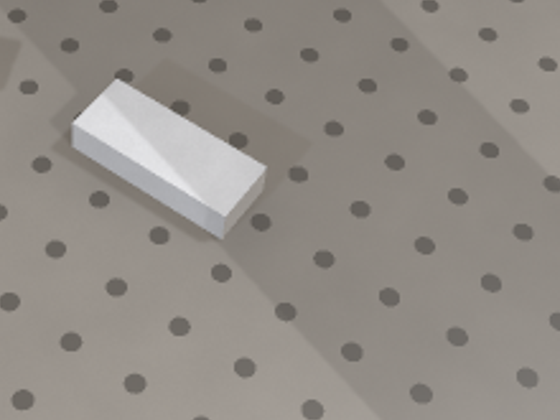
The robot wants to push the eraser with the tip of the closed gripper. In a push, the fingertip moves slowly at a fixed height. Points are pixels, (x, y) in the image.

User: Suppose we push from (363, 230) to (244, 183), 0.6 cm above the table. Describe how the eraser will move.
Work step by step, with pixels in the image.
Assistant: In the image, it goes mostly left.
The center of mass is at (168, 157).
The push's line passes through the center of mass.
Pushing left, through the center of mass, slides it with almost no turn.
Answer: It slides along with almost no turn.
